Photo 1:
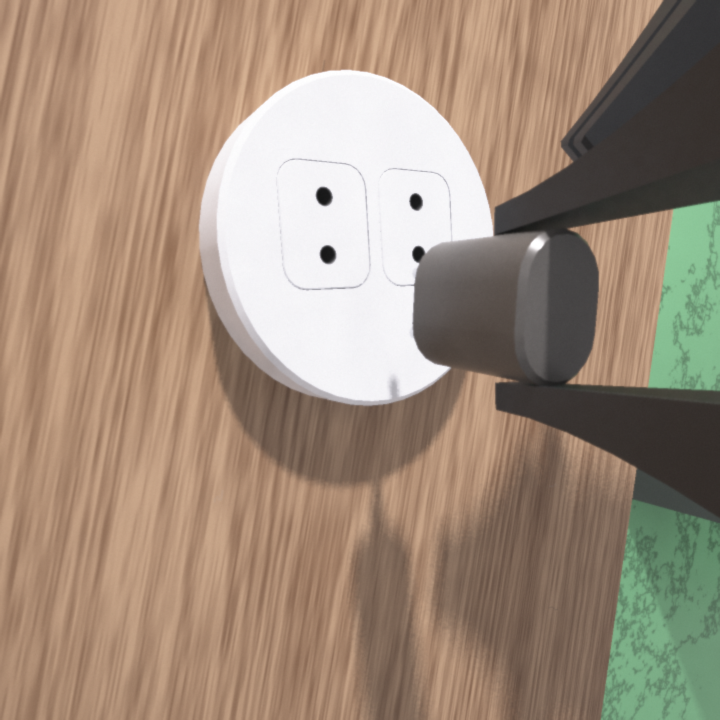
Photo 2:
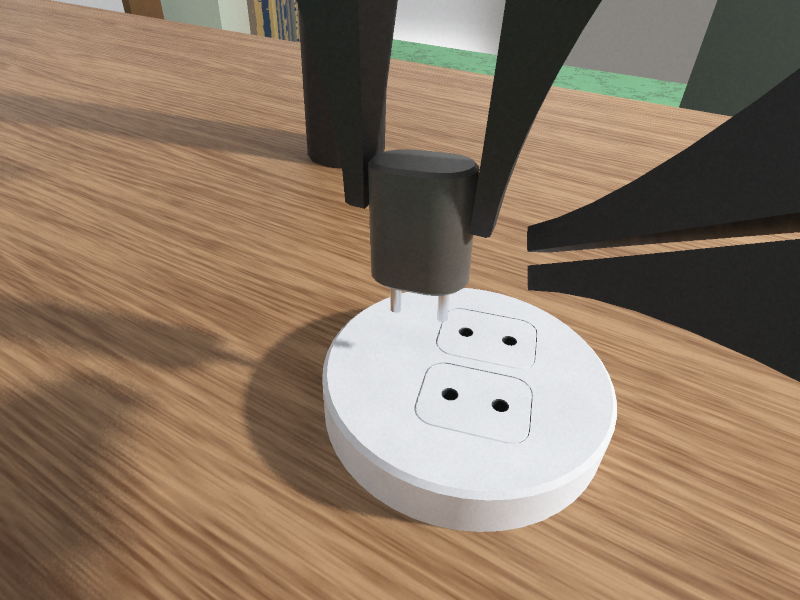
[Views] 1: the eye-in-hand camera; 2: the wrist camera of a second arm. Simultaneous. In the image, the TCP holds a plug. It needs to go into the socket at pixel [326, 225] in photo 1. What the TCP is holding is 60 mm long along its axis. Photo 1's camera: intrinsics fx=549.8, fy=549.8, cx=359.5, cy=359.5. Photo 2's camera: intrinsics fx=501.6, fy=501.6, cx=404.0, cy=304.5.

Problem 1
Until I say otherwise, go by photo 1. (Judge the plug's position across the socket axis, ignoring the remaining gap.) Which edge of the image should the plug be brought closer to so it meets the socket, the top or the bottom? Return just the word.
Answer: top
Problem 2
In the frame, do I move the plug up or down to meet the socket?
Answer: up
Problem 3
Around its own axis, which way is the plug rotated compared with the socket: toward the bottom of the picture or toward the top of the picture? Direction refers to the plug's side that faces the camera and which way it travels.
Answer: up
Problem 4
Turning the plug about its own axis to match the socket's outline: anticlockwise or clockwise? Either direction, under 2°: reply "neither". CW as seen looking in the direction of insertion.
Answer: anticlockwise
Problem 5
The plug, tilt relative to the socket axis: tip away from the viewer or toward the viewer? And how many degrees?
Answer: 4° away
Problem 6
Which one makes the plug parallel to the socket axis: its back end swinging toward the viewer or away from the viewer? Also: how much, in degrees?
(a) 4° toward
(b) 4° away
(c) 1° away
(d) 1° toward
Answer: b
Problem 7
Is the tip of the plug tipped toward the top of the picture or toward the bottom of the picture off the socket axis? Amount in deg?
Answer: 3° up
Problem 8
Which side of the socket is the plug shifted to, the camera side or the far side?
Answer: The far side, 16.3 mm.
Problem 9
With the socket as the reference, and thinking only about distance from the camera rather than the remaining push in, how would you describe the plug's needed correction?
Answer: Closer to the camera
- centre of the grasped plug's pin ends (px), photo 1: x=415, y=303
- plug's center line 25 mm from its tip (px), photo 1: x=464, y=305
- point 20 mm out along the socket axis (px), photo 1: x=358, y=215
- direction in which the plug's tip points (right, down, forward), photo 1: [-0.48, -0.11, 0.87]
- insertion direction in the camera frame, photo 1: [-0.54, -0.05, 0.84]
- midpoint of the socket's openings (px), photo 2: x=487, y=336
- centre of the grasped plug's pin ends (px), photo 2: x=418, y=315
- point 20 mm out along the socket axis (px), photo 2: x=494, y=299
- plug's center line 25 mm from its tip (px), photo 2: x=420, y=257
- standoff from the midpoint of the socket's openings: 19.9 mm
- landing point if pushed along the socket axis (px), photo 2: x=415, y=353
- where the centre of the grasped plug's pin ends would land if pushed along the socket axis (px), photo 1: x=380, y=305
